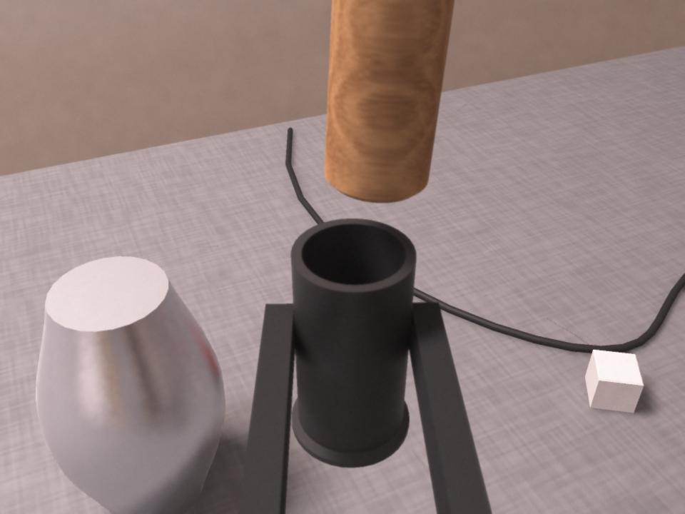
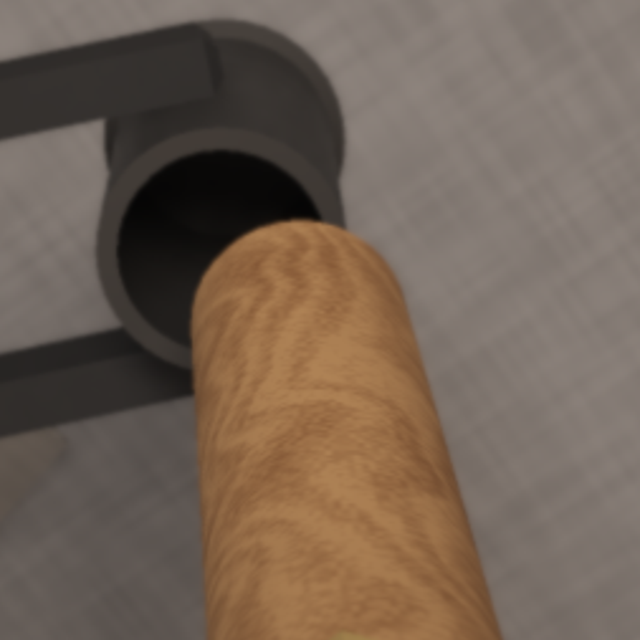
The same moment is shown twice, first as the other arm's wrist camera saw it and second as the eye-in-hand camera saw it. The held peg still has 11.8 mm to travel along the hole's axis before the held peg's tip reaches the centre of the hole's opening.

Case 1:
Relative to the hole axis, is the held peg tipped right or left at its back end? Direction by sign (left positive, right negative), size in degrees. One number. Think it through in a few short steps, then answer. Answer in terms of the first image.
Tip at (375, 180)
30 mm back along its center line: (391, 11)
If it were straight, that would be at (382, 12)
The difference has a component of 9.7 px right
At about 6.38 px/mm, that's 9.7 / 6.38 = 1.5 mm
Its back end leans asin(1.5 / 30) = 3° that way, so its tip points left
Answer: -3
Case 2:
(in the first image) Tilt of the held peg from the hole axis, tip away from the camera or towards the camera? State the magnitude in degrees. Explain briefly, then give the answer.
If it were straight, the held peg would be seen about 60° from end-on
It's seen about 62° from end-on
Its back end leans 62 - 60 = 2° away from the camera, so its tip points towards the camera
Answer: Towards, 2°
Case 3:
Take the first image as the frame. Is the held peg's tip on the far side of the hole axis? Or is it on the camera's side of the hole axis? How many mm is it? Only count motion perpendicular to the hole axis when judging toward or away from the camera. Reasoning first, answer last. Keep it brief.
The first image: tip at (375, 180), hole at (353, 252)
The second image: tip at (299, 320), hole at (222, 253)
Let g be the gap along the axis, d the offset away from the first image's camera, and s the offset to the right in the first image
s ≈ 3.7 mm
In the first image it looks 13.3 mm out along the axis: 0.81 g + 0.58 d - 0.01 s = 13.3
In the second image it looks 6.8 mm across the axis (right is positive): 0.99 d + 0.16 s = 6.8
Solving: g = 12.0 mm, d = 6.3 mm
Answer: Far side, 6.3 mm
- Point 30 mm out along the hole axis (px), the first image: (356, 99)
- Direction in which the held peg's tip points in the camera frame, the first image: [-0.06, 0.82, 0.57]
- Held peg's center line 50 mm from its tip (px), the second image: (339, 564)
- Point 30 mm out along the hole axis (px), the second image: (220, 353)
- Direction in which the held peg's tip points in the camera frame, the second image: [-0.10, -0.42, 0.90]
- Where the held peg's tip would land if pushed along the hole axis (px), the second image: (296, 282)
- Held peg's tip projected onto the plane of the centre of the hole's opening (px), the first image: (373, 233)
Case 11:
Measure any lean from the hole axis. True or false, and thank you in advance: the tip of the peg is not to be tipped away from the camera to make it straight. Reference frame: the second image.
False
